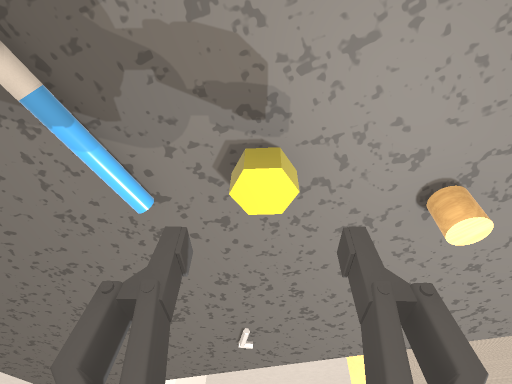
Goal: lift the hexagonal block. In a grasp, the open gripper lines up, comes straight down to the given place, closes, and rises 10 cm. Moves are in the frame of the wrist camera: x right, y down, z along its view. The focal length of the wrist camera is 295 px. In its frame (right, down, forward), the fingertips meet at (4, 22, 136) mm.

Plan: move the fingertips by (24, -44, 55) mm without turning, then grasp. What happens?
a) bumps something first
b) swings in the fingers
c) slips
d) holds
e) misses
a
